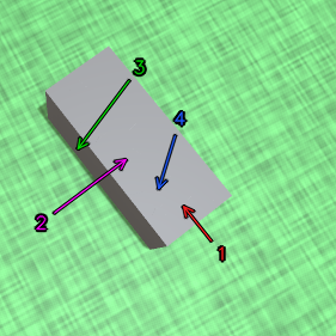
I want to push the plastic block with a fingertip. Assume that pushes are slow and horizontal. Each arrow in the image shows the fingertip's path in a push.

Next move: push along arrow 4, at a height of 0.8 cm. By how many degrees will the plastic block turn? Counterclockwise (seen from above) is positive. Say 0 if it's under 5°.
-28
